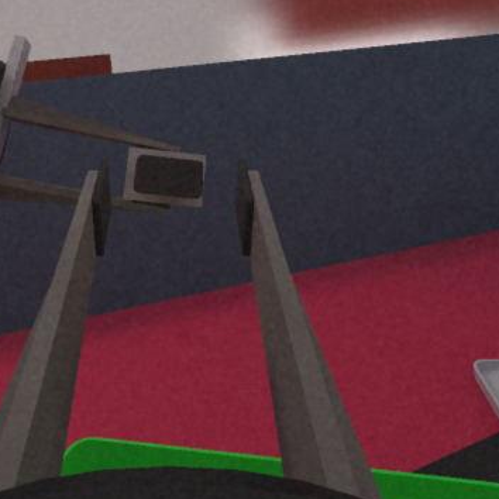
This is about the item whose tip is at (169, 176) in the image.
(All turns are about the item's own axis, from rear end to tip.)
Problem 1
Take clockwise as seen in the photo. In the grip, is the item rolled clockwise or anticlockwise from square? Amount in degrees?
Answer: anticlockwise, 5.2°
